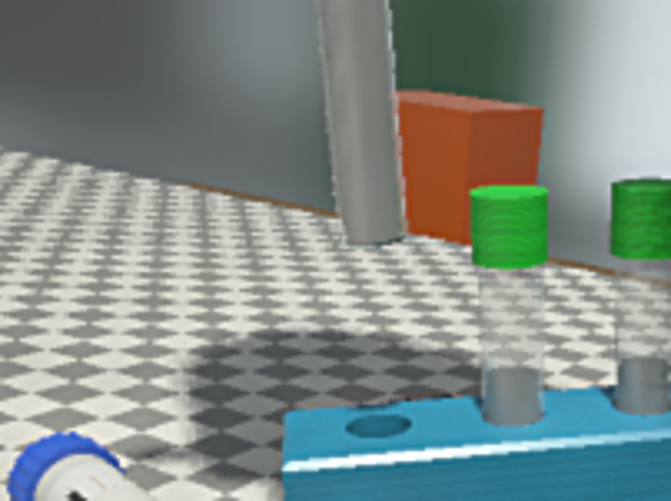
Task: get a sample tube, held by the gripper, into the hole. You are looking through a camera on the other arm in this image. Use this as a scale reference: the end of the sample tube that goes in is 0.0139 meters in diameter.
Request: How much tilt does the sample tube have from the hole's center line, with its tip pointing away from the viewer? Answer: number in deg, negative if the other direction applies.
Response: 0.2
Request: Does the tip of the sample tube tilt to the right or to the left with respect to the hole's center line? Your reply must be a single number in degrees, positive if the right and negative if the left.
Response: 1.2
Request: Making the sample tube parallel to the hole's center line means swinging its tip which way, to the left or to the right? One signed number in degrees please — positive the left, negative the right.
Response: 1.2
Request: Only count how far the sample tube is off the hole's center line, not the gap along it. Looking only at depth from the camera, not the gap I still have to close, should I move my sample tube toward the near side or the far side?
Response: Toward the far side.
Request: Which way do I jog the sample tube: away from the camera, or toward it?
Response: away
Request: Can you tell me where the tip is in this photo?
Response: [373, 240]
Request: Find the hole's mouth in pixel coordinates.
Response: [378, 425]
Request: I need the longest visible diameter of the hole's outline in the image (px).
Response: 66
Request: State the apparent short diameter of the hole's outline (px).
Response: 24
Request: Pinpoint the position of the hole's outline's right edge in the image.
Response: [411, 423]
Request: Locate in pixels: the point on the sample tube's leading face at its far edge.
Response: [373, 234]
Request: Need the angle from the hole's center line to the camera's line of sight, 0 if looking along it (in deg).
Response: 68.6
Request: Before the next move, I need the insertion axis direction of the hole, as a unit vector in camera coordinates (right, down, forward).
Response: [0.02, 0.92, 0.39]
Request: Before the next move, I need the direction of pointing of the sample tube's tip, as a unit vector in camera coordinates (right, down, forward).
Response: [0.04, 0.92, 0.39]
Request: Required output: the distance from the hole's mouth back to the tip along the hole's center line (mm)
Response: 43.2
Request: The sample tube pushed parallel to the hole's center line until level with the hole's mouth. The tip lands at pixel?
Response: [387, 435]
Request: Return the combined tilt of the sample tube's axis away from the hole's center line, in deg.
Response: 1.3
